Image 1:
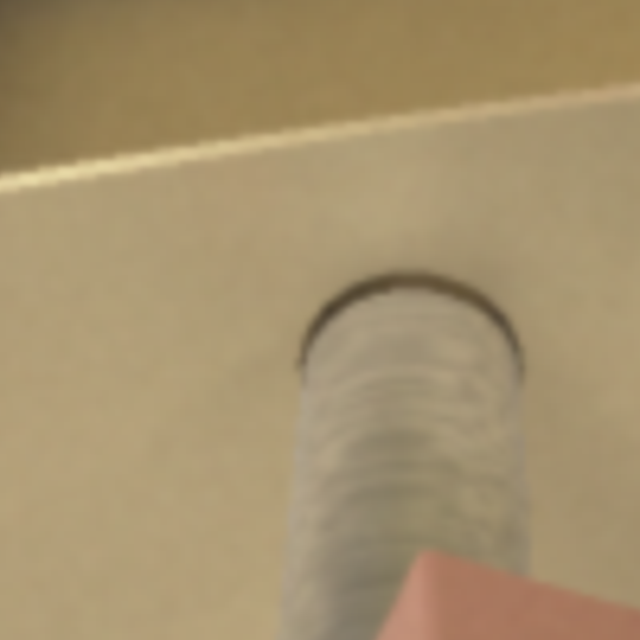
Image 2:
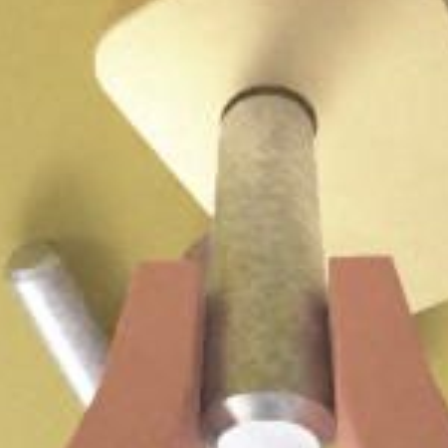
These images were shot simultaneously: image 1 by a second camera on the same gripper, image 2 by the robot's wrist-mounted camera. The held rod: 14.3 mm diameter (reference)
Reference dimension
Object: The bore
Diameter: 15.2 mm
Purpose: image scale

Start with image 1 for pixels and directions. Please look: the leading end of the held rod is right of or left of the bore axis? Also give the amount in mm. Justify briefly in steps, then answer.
Tip at (412, 366), bore at (410, 369)
Gap along the axis ≈ 0.2 mm
Pushed straight in, it lands at (412, 365)
Its miss has a component of 1.1 px right
Scale that way ≈ 14.88 px/mm
Offset = 1.1 / 14.88 = 0.1 mm
Final answer: right, 0.1 mm
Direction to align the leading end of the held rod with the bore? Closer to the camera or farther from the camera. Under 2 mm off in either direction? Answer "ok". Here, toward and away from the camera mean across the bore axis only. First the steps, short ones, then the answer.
Image 1: tip at (412, 366), bore at (410, 369)
Image 2: tip at (266, 127), bore at (268, 126)
Let g be the gap along the axis, d the offset away from image 1's camera, and s the offset to the right in image 1
s ≈ 0.1 mm
In image 1 it looks -0.1 mm out along the axis: 0.55 g + 0.84 d = -0.1
In image 2 it looks 0.1 mm out along the axis: 0.57 g - 0.29 d - 0.77 s = 0.1
Solving: g = 0.2 mm, d = -0.2 mm
Final answer: ok
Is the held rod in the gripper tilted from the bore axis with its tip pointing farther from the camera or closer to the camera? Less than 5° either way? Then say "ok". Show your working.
If it were straight, the held rod would be seen about 33° from end-on
It's seen about 34° from end-on
Its rear end leans 34 - 33 = 1° farther from the camera, so its tip points closer to the camera
Final answer: ok
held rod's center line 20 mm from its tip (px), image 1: (408, 557)
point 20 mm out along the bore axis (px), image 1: (405, 556)
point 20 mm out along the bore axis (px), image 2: (267, 211)
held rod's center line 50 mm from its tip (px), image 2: (267, 393)
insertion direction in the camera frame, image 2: [-0.03, -0.59, 0.80]
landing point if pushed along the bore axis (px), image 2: (266, 126)
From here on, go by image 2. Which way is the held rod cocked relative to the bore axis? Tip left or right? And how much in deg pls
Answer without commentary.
0°
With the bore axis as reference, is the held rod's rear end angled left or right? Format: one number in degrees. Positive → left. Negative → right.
0
